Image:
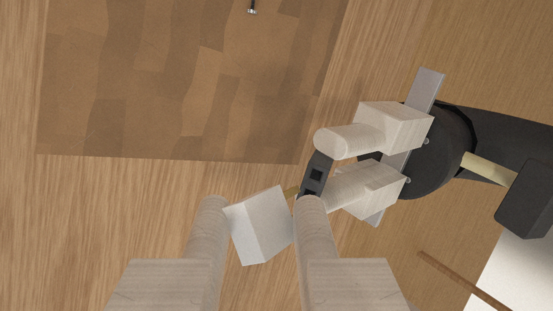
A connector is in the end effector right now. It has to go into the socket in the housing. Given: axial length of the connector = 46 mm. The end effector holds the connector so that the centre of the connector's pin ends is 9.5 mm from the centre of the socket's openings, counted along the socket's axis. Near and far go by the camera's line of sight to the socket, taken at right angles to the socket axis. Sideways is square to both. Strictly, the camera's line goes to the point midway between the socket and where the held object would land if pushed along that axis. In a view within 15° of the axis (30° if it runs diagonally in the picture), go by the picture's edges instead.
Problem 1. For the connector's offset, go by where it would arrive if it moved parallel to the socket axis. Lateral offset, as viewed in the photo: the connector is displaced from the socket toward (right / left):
Left
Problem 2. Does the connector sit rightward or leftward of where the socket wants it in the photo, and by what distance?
Leftward, 2 mm
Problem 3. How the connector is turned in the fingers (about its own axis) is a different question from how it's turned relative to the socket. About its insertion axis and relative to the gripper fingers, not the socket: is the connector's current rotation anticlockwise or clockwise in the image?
anticlockwise
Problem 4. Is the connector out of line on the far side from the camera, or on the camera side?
On the far side from the camera, 6 mm.
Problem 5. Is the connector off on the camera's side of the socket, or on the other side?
the other side
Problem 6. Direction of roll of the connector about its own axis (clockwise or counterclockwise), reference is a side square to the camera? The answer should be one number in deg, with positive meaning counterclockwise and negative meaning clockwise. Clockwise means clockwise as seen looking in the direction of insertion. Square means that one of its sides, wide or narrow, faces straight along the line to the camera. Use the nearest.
-12
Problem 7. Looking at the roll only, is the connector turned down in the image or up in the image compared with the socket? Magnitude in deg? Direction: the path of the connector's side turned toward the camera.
43 degrees up
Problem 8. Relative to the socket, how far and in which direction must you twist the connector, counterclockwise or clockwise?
Twist it 43° clockwise.
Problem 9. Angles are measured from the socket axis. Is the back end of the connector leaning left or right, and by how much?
Left, 19°
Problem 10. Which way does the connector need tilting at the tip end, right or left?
Left
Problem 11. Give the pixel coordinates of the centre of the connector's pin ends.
(300, 200)
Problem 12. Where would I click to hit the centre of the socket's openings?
(312, 185)
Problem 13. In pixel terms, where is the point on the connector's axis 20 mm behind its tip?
(279, 213)
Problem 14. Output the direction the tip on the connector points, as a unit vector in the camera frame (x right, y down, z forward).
[0.56, -0.19, 0.81]
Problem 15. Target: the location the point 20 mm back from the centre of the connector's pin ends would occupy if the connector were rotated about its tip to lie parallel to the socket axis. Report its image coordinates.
(291, 219)
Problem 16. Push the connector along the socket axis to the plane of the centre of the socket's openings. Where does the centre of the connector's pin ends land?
(304, 192)
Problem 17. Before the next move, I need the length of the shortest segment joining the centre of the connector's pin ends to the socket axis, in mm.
6
